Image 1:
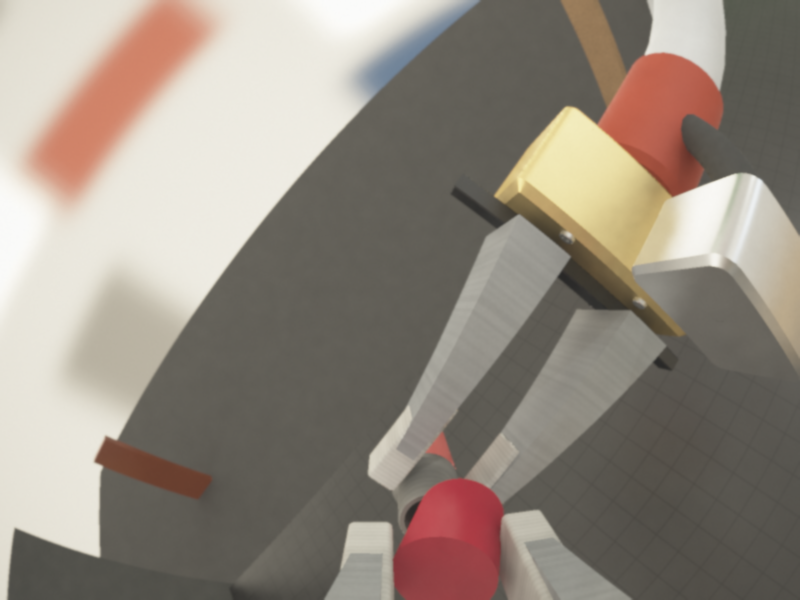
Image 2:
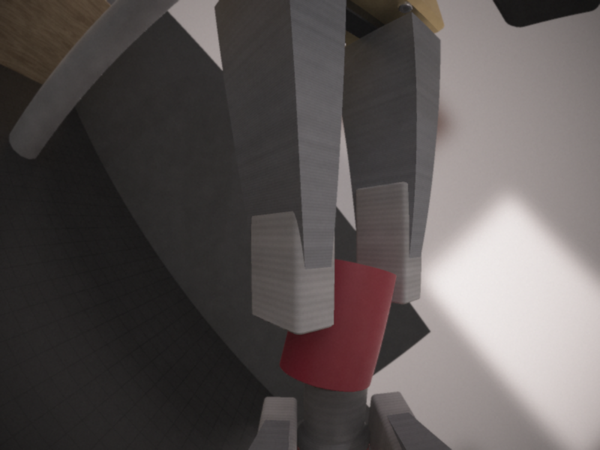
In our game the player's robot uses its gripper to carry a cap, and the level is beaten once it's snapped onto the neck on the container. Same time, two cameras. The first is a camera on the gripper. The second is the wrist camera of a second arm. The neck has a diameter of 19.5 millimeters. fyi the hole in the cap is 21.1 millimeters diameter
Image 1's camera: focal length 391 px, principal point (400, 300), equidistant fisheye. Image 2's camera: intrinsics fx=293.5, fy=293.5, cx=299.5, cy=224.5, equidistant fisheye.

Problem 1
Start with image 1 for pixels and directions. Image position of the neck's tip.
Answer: (430, 519)
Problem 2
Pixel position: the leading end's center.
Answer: (461, 514)
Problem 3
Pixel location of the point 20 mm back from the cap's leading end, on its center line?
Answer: (450, 554)
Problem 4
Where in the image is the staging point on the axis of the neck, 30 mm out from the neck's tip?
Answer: (440, 583)
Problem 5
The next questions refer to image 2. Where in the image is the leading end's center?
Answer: (324, 374)
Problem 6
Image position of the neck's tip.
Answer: (336, 374)
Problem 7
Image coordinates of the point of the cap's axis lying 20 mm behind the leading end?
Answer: (342, 303)
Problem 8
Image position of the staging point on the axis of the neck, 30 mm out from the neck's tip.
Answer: (338, 277)
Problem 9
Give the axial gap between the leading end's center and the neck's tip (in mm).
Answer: 5
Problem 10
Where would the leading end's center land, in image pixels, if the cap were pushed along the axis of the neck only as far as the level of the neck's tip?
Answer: (324, 388)
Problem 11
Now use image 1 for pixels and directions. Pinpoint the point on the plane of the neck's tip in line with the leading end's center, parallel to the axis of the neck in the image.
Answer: (458, 507)
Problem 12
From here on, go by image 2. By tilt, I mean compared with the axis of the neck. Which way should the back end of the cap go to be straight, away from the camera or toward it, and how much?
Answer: Toward the camera, 10.8 degrees.
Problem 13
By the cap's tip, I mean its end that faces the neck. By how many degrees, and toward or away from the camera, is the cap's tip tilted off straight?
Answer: 10.8 degrees, toward the camera.
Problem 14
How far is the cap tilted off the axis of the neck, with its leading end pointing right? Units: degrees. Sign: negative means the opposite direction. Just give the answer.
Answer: -12.3
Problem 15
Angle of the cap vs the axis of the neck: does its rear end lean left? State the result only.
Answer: No
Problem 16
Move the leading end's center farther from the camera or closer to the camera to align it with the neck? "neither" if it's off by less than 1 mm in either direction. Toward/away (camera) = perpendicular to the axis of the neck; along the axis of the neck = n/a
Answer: Farther
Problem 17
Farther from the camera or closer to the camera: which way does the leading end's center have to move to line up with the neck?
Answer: Farther
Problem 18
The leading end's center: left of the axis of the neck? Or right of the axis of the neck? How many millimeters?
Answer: 3 mm left
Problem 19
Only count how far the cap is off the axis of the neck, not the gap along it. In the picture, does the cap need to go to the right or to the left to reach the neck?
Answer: It needs to go to the right.
